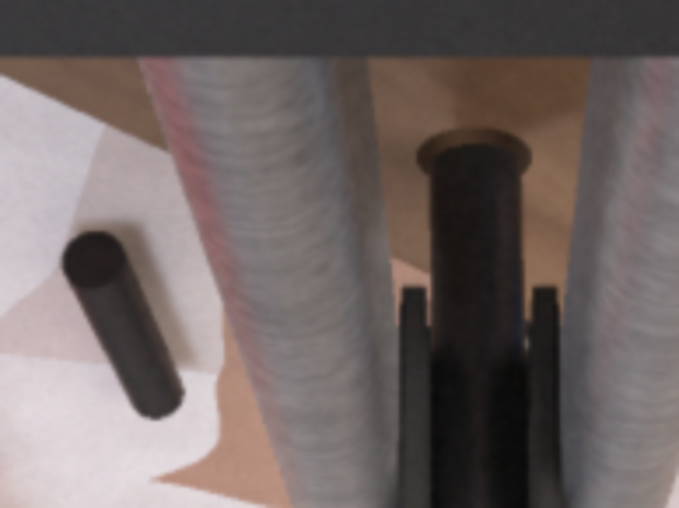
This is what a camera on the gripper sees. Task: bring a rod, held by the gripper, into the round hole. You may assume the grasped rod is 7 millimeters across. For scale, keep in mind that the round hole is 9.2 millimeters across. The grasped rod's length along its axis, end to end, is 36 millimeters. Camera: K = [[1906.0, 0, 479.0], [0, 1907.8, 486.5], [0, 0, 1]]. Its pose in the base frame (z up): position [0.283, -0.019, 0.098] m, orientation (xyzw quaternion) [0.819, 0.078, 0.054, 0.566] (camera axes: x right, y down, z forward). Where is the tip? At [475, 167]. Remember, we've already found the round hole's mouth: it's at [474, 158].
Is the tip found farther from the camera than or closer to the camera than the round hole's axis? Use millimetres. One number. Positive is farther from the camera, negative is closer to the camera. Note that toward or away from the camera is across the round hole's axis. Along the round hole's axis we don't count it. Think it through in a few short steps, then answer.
Tip at [475, 167], round hole at [474, 158]
Gap along the axis ≈ 3.8 mm
Pushed straight in, it lands at [475, 124]
Its miss has a component of 33.9 px closer to the camera
Scale that way ≈ 6.78 px/mm
Offset = 33.9 / 6.78 = 5.0 mm
Final answer: -5.0
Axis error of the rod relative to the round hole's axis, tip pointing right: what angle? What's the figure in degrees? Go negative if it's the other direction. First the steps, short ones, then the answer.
Tip at [475, 167]
20 mm back along its center line: [478, 412]
If it were straight, that would be at [475, 412]
The difference has a component of 3.3 px right
At about 13.98 px/mm, that's 3.3 / 13.98 = 0.2 mm
Its tail end leans asin(0.2 / 20) = 1° that way, so its tip points left
Final answer: -1
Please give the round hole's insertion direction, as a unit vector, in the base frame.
[0.00, 0.00, -1.00]
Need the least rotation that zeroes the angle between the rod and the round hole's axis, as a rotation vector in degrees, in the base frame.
[0, -1, 0]
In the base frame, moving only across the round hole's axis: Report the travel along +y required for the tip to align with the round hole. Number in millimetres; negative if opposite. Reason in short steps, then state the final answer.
Move right ≈ -0.1 mm, along [0.98, 0.19, 0.00]
Move farther from the camera ≈ 5.0 mm, along [0.19, -0.98, 0.00]
y: -0.1 × 0.19 + 5.0 × -0.98 = -4.9 mm
Final answer: -4.9
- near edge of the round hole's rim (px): [474, 127]
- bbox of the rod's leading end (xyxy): [429, 143, 521, 190]
